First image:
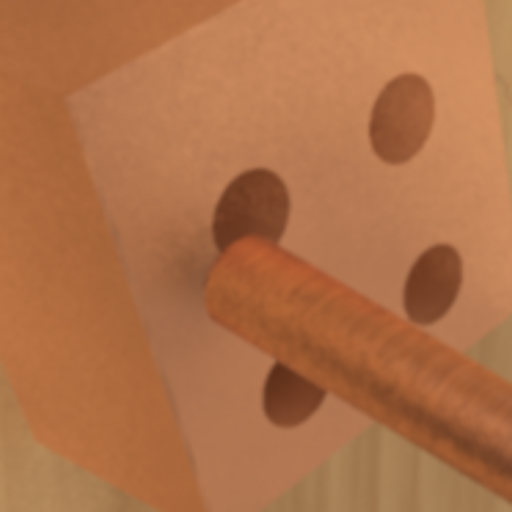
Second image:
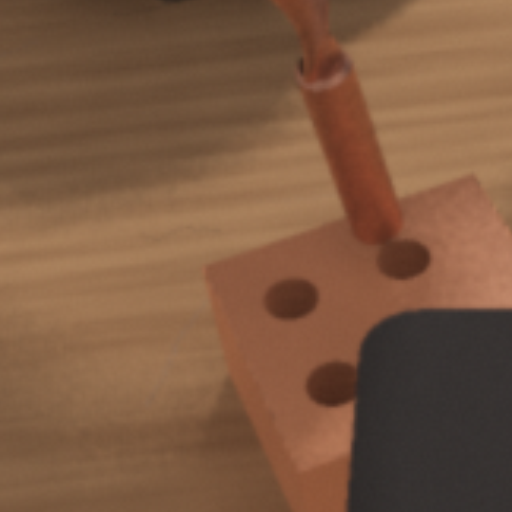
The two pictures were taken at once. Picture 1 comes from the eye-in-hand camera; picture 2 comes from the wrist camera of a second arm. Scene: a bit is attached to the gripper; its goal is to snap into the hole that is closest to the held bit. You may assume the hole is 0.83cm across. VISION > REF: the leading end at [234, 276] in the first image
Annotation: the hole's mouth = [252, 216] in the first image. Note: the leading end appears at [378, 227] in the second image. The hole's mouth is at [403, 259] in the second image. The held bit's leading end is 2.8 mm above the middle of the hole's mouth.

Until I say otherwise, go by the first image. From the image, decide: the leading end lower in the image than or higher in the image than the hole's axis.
lower

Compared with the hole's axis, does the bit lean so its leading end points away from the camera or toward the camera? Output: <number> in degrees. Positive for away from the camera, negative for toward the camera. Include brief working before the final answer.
Leading end at [234, 276]
20 mm back along its center line: [425, 391]
If it were straight, that would be at [420, 365]
The difference has a component of 18.8 px away from the camera
At about 7.94 px/mm, that's 18.8 / 7.94 = 2.4 mm
Its back end leans asin(2.4 / 20) = 7° that way, so its leading end points toward the camera
=> -7

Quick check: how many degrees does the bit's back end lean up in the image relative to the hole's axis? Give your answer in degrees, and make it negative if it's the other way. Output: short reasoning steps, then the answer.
Leading end at [234, 276]
20 mm back along its center line: [425, 391]
If it were straight, that would be at [420, 365]
The difference has a component of 22.3 px down in the image
At about 12.97 px/mm, that's 22.3 / 12.97 = 1.7 mm
Its back end leans asin(1.7 / 20) = 5° that way, so its leading end points up in the image
=> -5

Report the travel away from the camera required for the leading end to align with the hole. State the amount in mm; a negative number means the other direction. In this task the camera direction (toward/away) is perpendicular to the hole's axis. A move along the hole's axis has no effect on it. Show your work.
The first image: leading end at [234, 276], hole at [252, 216]
The second image: leading end at [378, 227], hole at [403, 259]
Let g be the gap along the axis, d the offset away from the first image's camera, and s the offset downward in the first image
s ≈ 5.0 mm
In the first image it looks 0.6 mm out along the axis: 0.73 g + 0.68 d - 0.02 s = 0.6
In the second image it looks 5.1 mm out along the axis: 0.69 g - 0.61 d + 0.38 s = 5.1
Solving: g = 2.8 mm, d = -2.0 mm
=> 2.0

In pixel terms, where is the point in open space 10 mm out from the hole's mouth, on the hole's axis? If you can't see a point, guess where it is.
[340, 257]

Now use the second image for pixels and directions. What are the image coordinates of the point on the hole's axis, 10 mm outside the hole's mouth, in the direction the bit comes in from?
[397, 211]

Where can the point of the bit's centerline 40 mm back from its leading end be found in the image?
[310, 32]

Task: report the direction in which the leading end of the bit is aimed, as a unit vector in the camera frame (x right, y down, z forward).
[0.17, 0.55, 0.82]

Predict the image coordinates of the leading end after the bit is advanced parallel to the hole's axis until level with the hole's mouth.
[380, 240]

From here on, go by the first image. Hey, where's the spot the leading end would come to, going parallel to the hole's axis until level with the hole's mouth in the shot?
[210, 264]

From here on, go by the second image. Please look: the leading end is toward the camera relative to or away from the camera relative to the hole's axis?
away

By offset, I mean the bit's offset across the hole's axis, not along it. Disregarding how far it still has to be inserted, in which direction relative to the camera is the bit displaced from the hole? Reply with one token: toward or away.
away
